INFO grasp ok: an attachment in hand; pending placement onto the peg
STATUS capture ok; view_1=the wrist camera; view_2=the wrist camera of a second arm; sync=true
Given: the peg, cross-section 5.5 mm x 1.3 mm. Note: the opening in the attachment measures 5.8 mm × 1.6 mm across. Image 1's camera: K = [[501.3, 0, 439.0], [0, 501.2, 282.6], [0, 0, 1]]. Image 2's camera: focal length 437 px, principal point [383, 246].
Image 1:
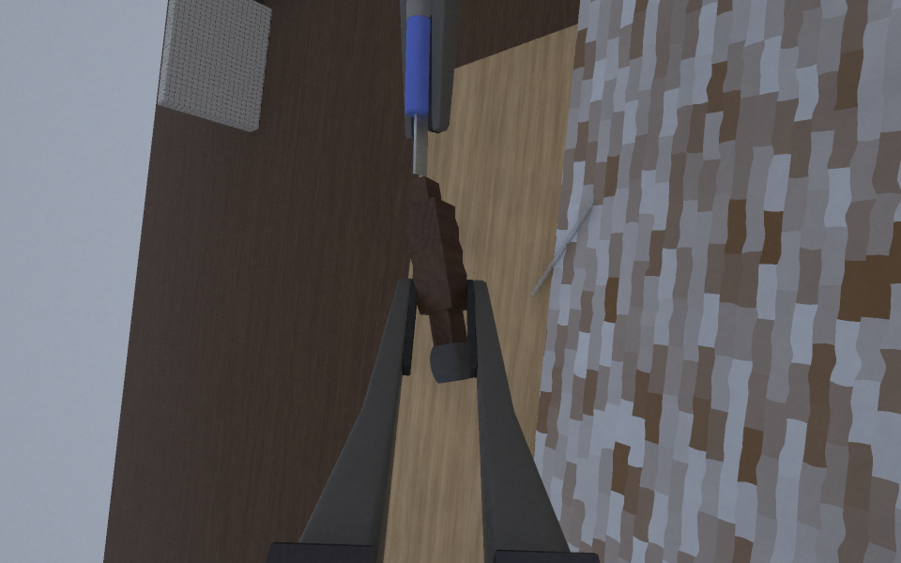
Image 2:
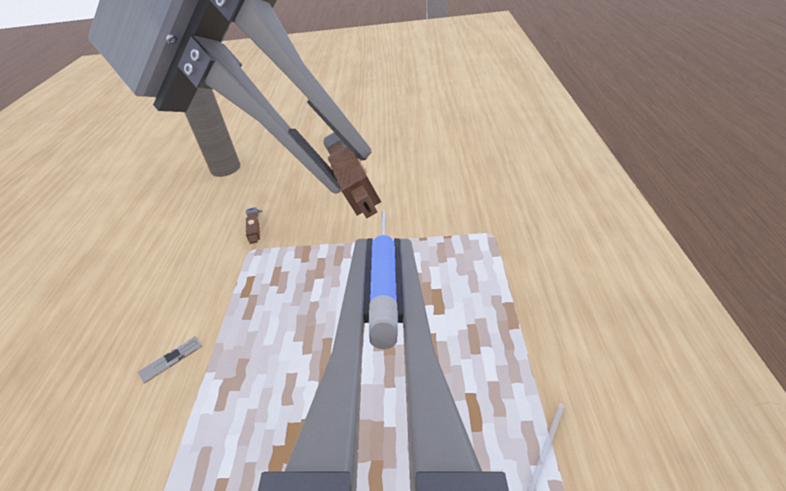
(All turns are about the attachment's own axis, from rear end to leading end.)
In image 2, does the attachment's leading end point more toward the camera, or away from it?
Toward
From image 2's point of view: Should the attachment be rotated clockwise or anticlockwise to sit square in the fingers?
Anticlockwise
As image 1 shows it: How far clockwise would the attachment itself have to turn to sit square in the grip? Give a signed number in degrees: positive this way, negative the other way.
+29
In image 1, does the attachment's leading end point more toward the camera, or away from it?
Away
